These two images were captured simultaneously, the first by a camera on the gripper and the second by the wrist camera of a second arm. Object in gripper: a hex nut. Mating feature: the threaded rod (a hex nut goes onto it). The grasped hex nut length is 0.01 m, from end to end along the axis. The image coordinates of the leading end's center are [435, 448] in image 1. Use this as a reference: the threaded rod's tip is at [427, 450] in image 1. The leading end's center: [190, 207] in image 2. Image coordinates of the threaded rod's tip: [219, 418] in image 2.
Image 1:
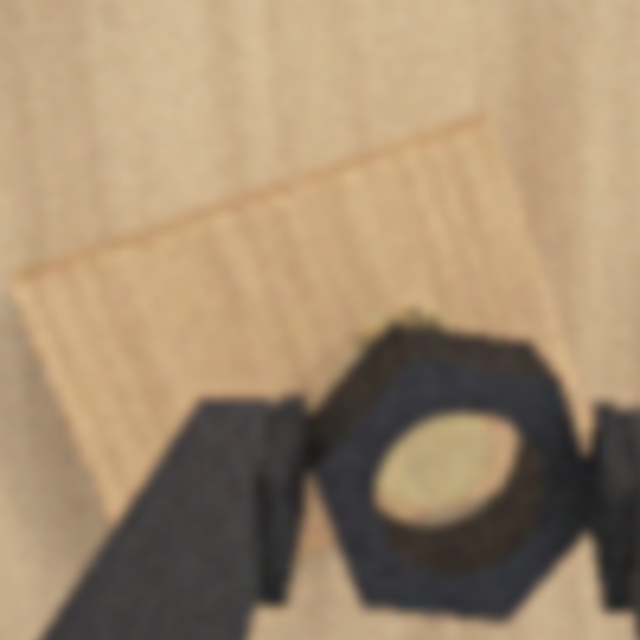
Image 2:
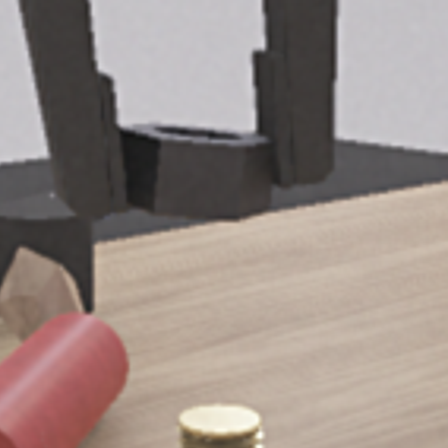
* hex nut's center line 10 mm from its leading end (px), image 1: [461, 494]
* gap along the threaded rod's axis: 27.4 mm
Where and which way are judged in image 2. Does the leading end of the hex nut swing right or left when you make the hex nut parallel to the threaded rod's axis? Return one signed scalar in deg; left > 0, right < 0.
-6
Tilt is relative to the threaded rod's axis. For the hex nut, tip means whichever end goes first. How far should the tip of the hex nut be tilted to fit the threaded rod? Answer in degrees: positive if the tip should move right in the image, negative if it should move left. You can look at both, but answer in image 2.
+6°
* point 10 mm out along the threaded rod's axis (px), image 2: [220, 348]
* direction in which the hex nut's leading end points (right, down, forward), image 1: [-0.23, -0.32, 0.92]
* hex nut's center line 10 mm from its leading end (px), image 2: [197, 134]
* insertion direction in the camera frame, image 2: [0.01, 0.95, 0.30]
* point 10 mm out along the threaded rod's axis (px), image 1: [436, 489]
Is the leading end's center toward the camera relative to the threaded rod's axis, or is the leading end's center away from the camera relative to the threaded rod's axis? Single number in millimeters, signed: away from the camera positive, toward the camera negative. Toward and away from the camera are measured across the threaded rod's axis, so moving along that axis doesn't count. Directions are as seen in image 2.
9.3
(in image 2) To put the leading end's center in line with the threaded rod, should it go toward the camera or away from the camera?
toward
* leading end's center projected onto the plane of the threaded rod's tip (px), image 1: [410, 344]
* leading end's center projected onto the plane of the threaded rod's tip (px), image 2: [189, 397]
